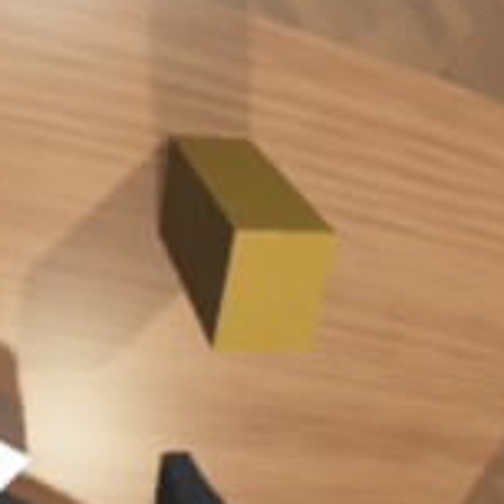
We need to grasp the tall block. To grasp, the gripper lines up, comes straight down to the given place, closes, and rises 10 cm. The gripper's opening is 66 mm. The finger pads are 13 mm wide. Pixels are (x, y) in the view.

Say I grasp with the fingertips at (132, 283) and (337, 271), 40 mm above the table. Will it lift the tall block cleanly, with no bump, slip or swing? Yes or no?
Yes
